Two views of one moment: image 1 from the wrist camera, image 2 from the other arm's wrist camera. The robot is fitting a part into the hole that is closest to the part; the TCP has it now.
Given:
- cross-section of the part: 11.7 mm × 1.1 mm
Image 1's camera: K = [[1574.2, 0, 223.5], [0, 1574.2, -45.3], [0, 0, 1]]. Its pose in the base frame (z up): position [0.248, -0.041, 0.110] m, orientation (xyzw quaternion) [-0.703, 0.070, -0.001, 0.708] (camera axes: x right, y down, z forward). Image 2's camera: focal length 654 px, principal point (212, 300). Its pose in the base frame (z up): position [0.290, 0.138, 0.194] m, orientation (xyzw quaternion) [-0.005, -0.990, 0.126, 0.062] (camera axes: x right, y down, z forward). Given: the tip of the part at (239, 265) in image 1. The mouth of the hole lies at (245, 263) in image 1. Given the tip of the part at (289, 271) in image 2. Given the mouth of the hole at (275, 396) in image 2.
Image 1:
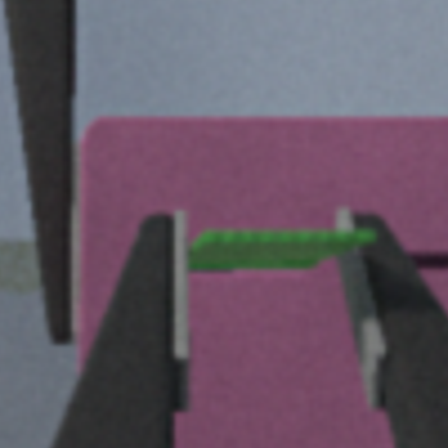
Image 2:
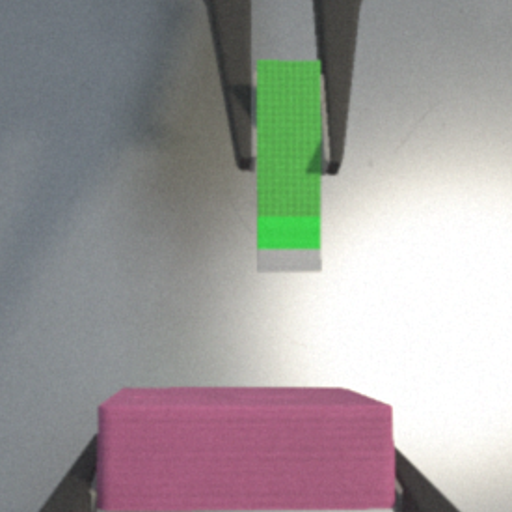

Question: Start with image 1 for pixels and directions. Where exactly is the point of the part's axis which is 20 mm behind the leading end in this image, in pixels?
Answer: (261, 252)
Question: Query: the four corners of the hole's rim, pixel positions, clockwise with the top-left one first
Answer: (186, 254), (303, 253), (304, 271), (186, 272)
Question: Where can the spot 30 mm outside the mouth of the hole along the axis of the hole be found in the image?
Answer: (276, 255)
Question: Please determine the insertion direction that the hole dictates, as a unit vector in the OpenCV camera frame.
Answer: [-0.08, 0.21, 0.97]
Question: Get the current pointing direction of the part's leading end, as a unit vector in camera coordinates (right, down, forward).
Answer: [-0.08, 0.24, 0.97]
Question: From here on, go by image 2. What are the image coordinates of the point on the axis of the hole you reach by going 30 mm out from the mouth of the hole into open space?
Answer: (275, 231)
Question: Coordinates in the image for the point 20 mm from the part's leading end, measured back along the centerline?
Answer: (288, 162)
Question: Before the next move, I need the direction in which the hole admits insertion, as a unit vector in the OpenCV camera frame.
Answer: [0.00, 1.00, -0.05]
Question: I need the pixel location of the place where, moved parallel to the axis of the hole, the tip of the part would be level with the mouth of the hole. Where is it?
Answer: (290, 396)
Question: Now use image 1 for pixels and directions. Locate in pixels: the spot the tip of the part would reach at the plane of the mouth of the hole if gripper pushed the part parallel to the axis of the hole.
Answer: (220, 270)
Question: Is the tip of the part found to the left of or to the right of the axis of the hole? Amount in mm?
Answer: 2.7 mm left
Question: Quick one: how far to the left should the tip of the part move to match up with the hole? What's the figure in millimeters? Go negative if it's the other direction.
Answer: -2.7
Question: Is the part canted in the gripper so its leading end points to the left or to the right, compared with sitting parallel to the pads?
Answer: Left
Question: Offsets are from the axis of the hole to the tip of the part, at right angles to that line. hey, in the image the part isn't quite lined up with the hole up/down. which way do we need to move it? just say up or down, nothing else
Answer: up
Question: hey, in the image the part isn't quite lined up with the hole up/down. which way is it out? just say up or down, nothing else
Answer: down
